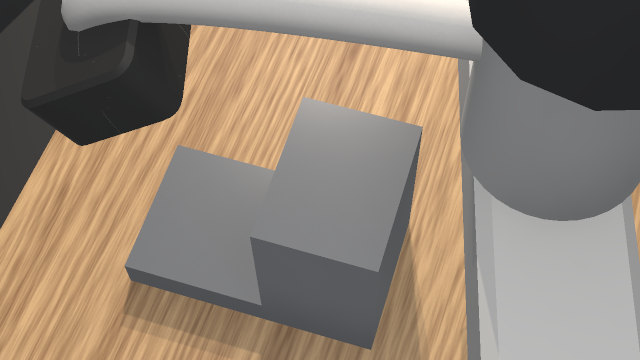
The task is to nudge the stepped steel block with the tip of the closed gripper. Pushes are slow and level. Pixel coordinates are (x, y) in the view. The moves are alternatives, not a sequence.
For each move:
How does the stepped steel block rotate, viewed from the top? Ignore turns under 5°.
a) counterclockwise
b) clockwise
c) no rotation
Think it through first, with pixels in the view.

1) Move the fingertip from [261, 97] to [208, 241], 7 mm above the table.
Center of mass: [313, 228]
Looking along the push, its line passes 40 mm right of the center of mass.
Pushing on the right turns it counterclockwise.
Answer: a

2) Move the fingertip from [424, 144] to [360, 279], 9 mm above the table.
Center of mass: [313, 228]
Looking along the push, its line passes 20 mm left of the center of mass.
Pushing on the left turns it clockwise.
Answer: b

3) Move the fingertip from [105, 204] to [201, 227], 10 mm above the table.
Center of mass: [313, 228]
Looking along the push, its line passes 1 mm right of the center of mass.
That leaves almost no lever to turn it.
Answer: c
